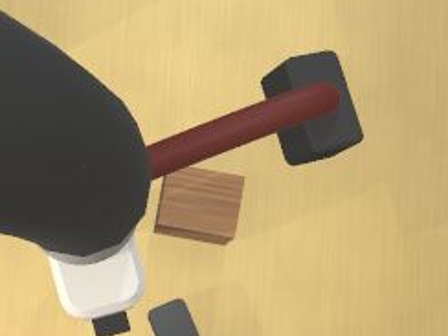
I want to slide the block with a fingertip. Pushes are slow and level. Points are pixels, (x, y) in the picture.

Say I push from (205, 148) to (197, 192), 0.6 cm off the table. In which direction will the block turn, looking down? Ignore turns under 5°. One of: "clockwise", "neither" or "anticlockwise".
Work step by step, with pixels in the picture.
In the picture, it goes mostly down.
The center of mass is at (197, 205). Projected to the push's height, it's at (194, 209).
The push's line passes through the center of mass.
Pushing down, through the center of mass, slides it with almost no turn.
Answer: neither
